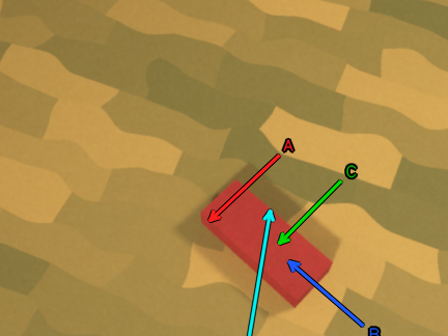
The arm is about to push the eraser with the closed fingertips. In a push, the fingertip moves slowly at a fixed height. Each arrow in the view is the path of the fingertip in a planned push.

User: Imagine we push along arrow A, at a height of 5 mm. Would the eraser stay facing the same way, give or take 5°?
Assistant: No
